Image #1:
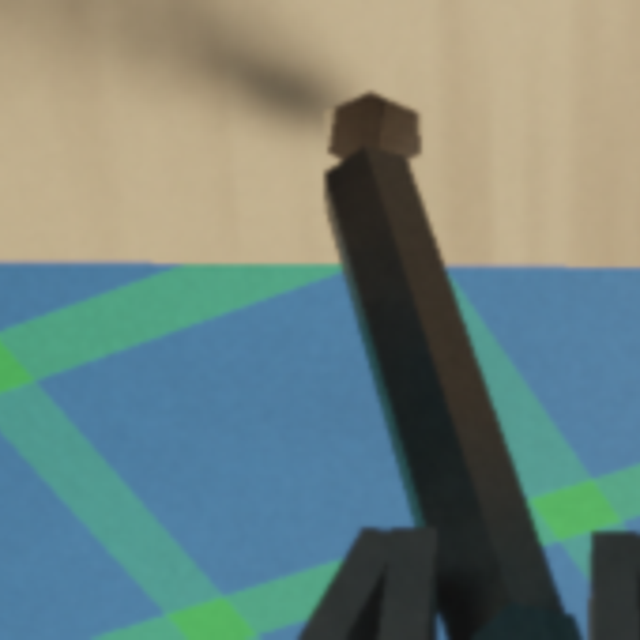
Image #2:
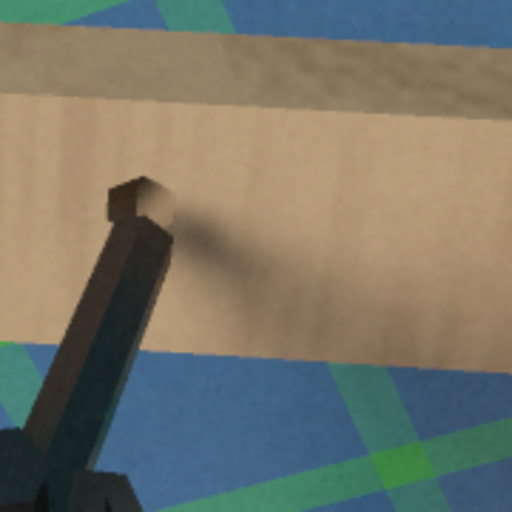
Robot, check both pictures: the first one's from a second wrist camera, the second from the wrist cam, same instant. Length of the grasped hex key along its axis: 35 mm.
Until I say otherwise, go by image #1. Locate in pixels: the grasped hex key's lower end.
(365, 179)

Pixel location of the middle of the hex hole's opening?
(373, 133)

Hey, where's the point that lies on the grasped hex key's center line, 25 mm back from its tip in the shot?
(484, 560)

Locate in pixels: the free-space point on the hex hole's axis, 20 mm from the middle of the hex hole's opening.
(333, 421)

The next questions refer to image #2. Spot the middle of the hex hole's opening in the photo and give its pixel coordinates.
(140, 206)

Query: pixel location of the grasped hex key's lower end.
(143, 239)

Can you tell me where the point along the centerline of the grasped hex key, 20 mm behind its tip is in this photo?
(61, 441)

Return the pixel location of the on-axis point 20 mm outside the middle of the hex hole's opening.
(152, 409)

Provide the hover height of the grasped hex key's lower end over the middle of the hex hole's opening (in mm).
3.7 mm

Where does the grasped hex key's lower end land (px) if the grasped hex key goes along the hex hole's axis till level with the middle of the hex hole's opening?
(141, 206)

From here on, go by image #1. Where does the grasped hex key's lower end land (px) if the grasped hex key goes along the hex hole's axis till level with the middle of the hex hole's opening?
(371, 132)

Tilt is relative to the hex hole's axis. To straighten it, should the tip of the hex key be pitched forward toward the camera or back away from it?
The tip should be pitched forward toward the camera.

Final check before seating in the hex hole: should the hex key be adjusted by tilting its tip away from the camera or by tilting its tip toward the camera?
It should be adjusted by tilting its tip 3° toward the camera.

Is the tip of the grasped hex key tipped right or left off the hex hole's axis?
left

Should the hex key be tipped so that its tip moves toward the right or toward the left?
Its tip should move toward the right.

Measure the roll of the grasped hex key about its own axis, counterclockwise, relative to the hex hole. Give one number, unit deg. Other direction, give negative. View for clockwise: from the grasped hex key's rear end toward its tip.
-1
